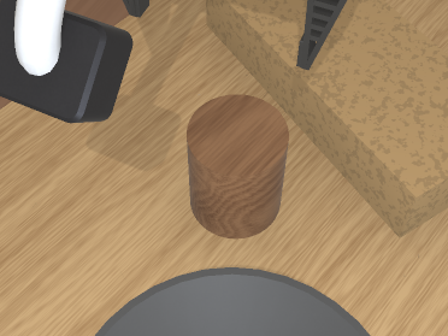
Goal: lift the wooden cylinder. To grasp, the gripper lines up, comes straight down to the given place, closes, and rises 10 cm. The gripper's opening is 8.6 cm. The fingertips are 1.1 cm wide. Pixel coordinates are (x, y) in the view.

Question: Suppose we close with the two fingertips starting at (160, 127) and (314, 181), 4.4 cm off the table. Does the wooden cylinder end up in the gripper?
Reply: Yes.
